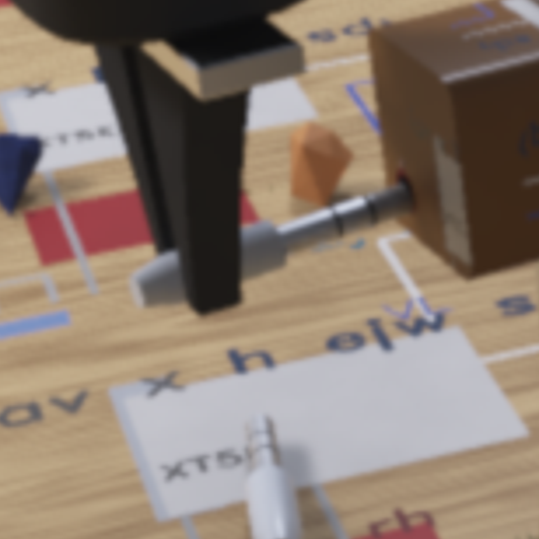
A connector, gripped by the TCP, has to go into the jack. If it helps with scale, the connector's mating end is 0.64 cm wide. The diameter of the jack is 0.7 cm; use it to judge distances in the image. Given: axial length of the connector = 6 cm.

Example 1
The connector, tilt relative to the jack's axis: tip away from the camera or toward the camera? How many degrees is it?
away, 2°

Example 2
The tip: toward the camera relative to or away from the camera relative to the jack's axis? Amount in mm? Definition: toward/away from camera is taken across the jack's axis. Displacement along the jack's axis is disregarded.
Can't tell exactly from this view: somewhere between 5.0 mm toward and 5.0 mm away. A closer look or another angle would help.
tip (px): (409, 197)
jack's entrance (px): (405, 191)
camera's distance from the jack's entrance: 59.9 cm

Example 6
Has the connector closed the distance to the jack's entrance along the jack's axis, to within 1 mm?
yes
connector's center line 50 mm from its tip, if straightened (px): (174, 260)
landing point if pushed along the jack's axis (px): (411, 197)
